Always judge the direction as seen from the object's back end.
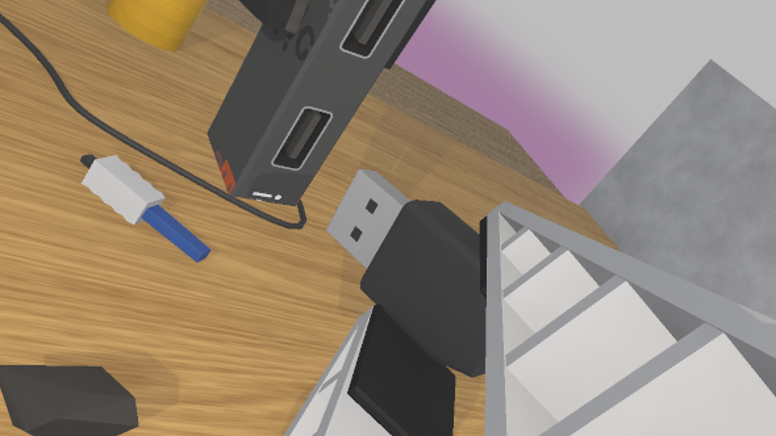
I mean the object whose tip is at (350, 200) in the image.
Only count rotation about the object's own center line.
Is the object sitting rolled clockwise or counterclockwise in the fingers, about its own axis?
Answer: counterclockwise
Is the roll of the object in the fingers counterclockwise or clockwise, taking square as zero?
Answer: counterclockwise
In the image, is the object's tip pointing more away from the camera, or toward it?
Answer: away
